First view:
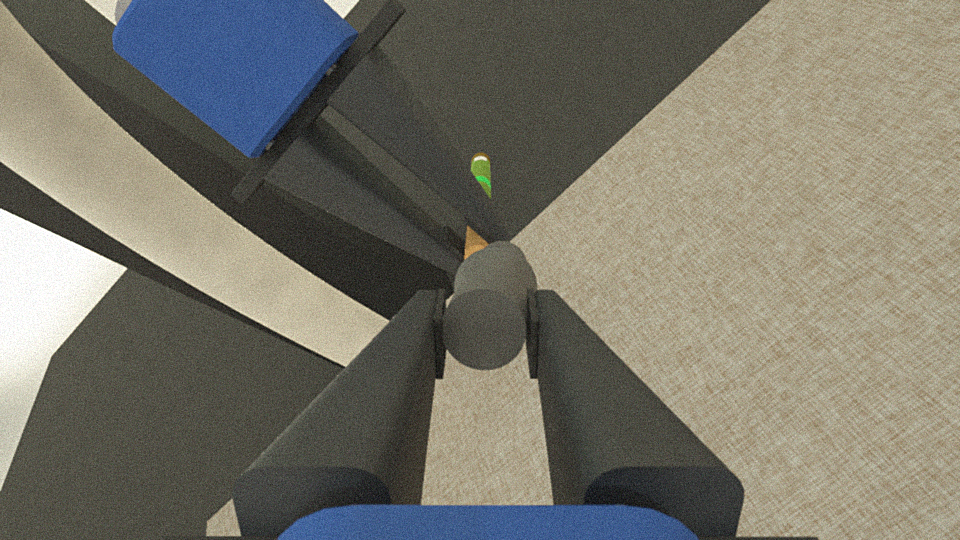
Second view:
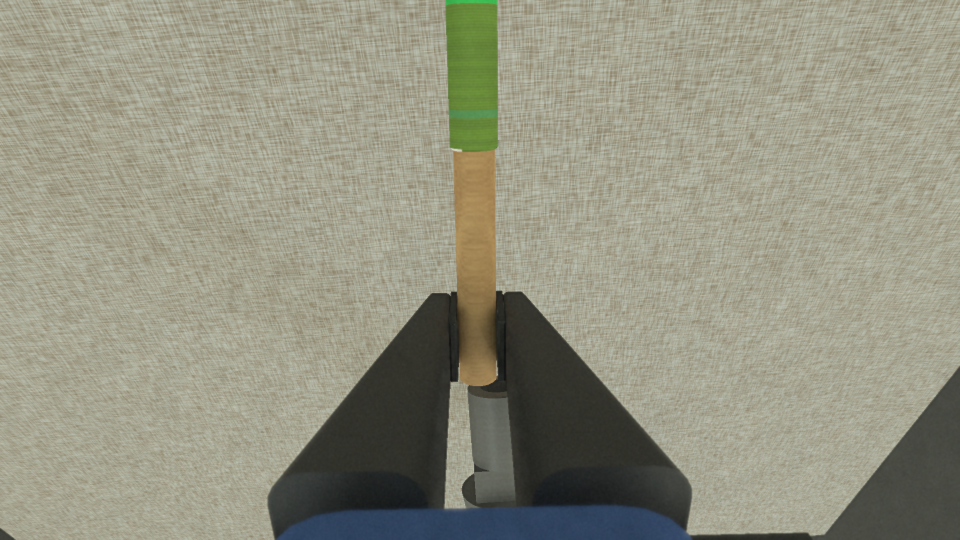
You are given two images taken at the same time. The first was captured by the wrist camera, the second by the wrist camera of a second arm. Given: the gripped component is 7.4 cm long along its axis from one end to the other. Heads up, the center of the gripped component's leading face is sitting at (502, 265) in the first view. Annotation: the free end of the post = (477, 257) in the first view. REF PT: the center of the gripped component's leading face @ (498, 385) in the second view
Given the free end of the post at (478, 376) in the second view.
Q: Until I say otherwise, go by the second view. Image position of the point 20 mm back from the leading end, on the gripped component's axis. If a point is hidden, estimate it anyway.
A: (503, 448)
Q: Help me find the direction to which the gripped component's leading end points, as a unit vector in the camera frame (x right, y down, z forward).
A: [-0.07, -0.99, -0.14]
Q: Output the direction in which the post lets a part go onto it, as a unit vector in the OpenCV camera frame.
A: [-0.01, -0.95, -0.32]
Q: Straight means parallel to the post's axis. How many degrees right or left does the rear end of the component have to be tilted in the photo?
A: 3° left.
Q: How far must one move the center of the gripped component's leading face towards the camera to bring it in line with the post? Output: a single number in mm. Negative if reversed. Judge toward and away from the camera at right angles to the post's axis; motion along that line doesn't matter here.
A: 7.1
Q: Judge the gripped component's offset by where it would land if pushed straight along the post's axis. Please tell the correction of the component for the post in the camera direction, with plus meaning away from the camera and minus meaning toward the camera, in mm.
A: -7.1 mm
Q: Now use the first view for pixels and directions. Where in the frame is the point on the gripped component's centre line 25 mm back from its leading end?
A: (497, 282)
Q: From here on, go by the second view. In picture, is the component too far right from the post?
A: Yes
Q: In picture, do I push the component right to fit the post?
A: No
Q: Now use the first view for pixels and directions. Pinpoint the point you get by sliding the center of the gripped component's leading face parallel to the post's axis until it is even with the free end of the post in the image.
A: (501, 258)
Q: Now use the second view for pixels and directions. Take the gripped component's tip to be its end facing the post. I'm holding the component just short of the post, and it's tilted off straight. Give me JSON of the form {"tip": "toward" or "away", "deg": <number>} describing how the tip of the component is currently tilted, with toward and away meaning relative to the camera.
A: {"tip": "away", "deg": 10}
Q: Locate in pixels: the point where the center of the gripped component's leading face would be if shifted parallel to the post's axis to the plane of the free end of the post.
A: (498, 364)
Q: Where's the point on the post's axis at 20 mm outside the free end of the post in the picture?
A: (479, 436)
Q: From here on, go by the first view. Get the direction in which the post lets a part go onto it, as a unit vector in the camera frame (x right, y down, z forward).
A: [0.01, -0.39, 0.92]
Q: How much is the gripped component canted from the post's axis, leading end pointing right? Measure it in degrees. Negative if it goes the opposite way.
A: 5
